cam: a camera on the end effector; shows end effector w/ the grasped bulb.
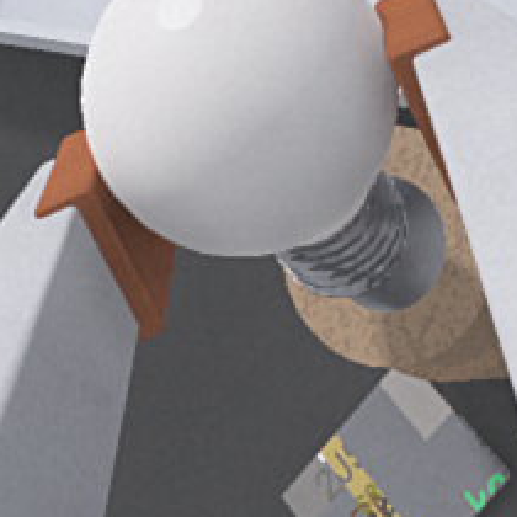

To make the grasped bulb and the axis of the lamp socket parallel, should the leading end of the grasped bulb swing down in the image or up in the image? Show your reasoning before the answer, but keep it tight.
Leading end at (346, 235)
50 mm back along its center line: (193, 27)
If it were straight, that would be at (116, 196)
The difference has a component of 180.2 px up in the image
At about 10.7 px/mm, that's 180.2 / 10.7 = 16.8 mm
Its tail end leans asin(16.8 / 50) = 20° that way, so its leading end points down in the image
Answer: up
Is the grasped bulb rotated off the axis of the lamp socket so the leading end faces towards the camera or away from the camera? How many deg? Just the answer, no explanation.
4 deg away
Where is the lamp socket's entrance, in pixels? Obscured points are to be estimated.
(383, 242)
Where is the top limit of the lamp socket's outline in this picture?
(392, 175)
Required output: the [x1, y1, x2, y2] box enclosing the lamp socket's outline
[325, 175, 445, 312]
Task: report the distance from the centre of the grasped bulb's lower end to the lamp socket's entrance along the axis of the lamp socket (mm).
11.5
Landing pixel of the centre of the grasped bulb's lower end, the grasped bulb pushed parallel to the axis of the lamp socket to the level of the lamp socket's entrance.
(383, 241)
